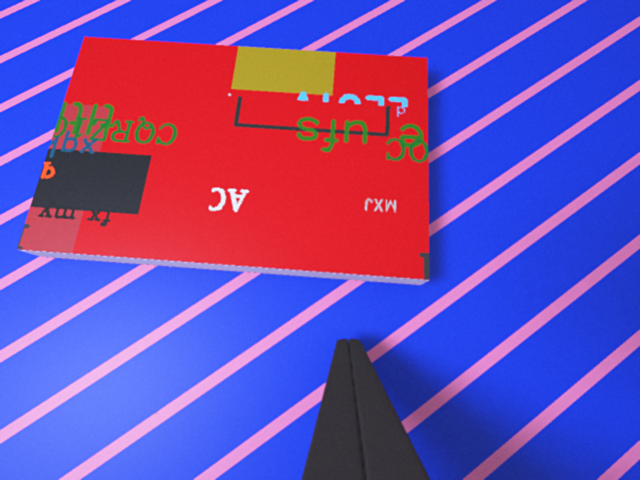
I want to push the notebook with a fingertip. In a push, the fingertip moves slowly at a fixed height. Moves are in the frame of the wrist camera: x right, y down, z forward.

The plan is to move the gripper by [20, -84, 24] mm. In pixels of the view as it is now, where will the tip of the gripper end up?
[390, 129]

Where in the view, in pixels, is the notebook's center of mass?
[242, 153]

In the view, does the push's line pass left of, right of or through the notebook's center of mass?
Right of it

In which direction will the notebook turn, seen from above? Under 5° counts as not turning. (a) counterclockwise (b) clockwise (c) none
a
